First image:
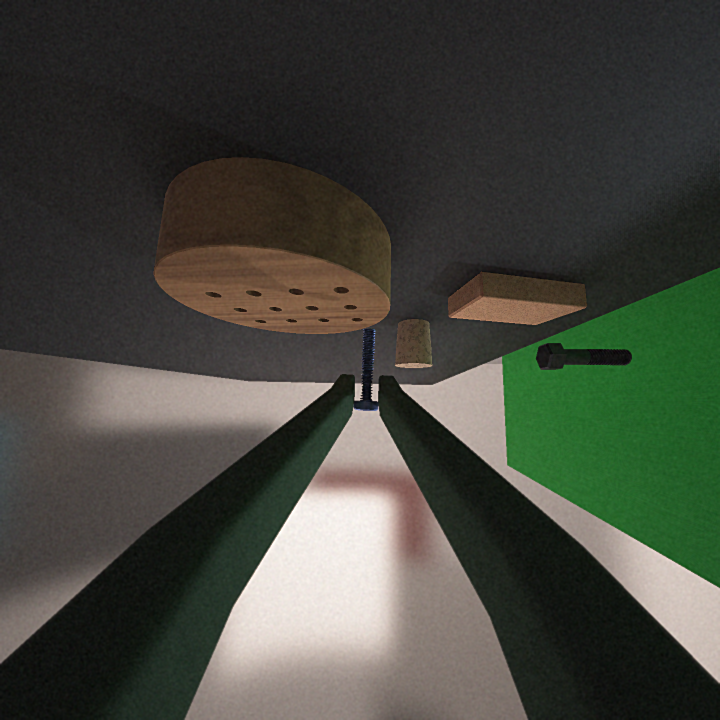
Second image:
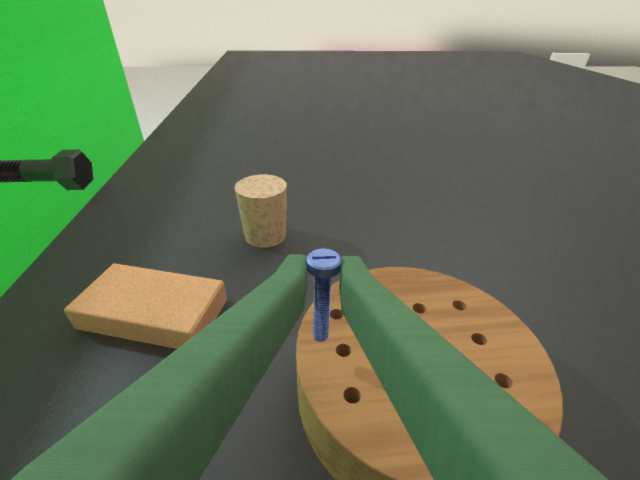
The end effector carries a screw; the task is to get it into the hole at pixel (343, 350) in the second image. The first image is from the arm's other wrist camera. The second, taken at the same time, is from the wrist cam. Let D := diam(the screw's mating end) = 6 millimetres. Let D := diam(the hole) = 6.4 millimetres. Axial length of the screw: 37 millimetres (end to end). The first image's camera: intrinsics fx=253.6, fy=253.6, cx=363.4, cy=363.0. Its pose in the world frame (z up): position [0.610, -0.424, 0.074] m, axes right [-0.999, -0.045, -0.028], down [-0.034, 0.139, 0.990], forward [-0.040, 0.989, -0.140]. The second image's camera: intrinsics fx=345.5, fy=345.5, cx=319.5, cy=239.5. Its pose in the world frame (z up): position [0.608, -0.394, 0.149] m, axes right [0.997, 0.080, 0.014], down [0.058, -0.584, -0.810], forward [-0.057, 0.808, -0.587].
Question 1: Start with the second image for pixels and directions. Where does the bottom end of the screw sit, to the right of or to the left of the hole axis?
Left
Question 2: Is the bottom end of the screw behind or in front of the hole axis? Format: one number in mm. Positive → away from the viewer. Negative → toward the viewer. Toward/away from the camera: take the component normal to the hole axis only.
-3
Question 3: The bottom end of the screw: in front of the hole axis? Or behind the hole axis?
In front
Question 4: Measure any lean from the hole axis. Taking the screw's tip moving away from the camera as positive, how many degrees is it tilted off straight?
-3°
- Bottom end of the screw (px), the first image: [369, 329]
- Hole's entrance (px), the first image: [350, 307]
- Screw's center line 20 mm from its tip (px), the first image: [367, 371]
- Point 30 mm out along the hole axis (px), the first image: [348, 368]
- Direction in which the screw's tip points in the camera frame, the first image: [0.04, -0.99, 0.09]
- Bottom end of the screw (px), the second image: [320, 336]
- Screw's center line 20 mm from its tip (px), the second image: [322, 297]
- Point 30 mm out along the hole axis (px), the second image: [347, 298]
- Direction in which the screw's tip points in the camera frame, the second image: [-0.03, 0.84, 0.55]
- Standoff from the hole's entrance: 12 mm
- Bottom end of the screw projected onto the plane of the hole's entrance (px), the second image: [320, 354]
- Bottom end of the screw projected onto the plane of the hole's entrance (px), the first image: [369, 305]
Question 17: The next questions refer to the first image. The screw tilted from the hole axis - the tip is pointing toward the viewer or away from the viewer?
Toward
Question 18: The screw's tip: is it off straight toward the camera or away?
Toward, by 3°.
